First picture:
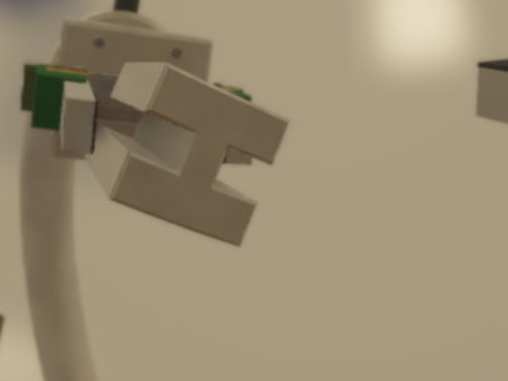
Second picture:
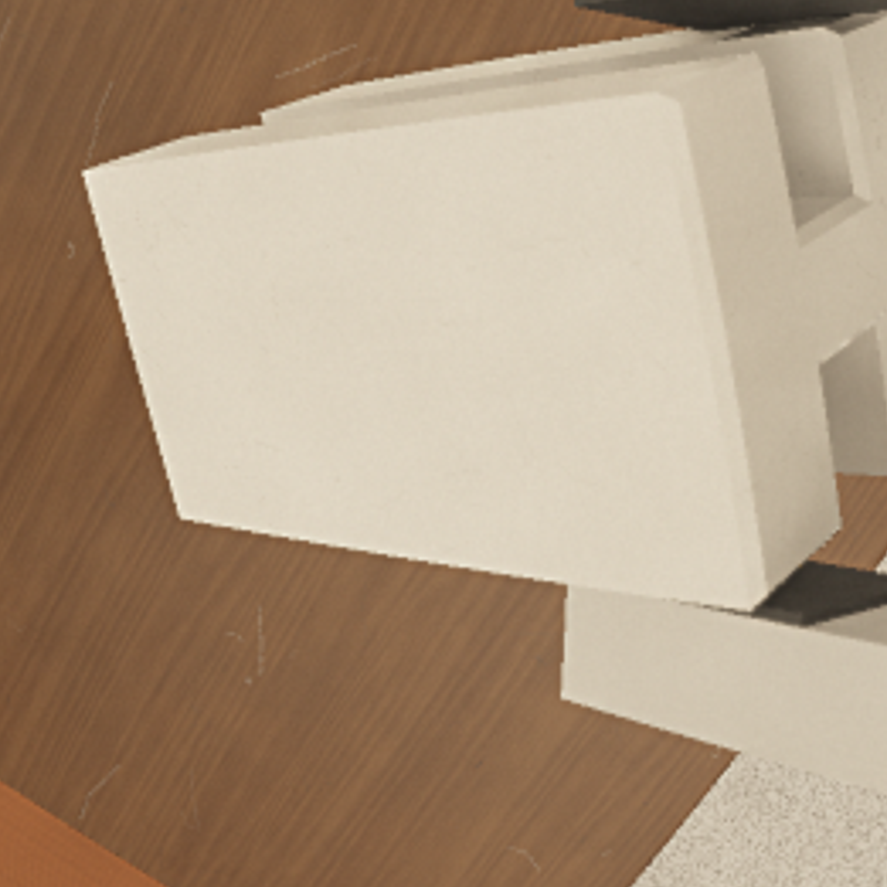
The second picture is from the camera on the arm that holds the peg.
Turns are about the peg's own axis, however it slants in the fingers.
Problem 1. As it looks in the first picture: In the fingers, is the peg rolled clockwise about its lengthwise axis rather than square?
Yes
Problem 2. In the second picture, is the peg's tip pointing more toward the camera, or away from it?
Away
